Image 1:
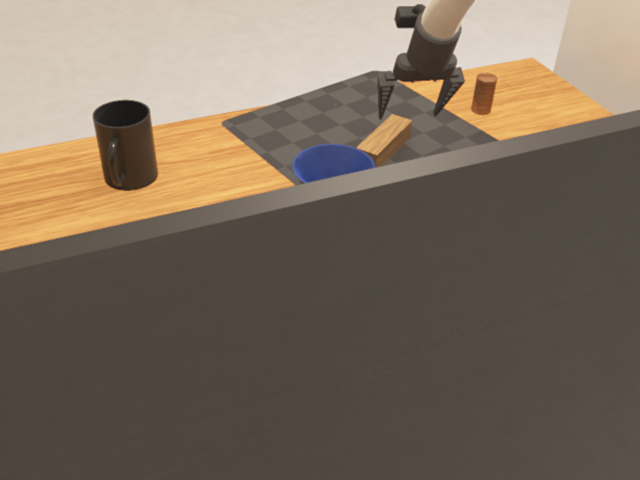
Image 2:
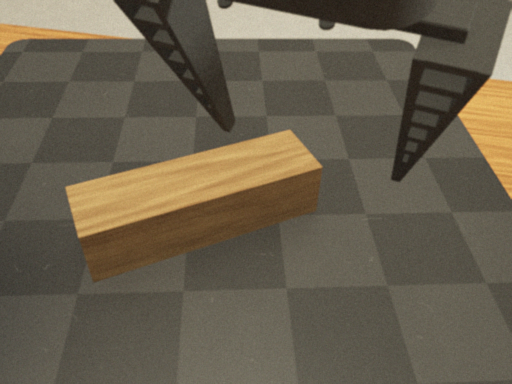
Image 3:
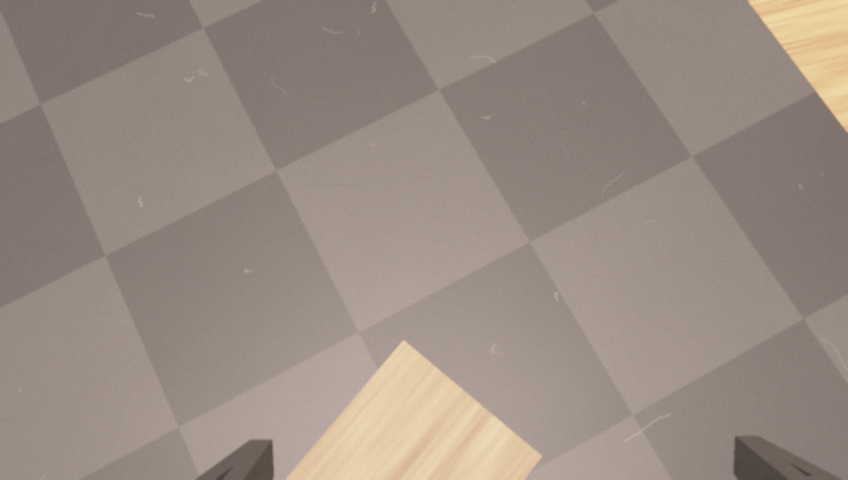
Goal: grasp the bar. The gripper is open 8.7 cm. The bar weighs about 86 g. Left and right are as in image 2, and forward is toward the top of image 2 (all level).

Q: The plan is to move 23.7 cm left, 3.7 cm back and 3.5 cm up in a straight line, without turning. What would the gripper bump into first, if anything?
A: Nothing
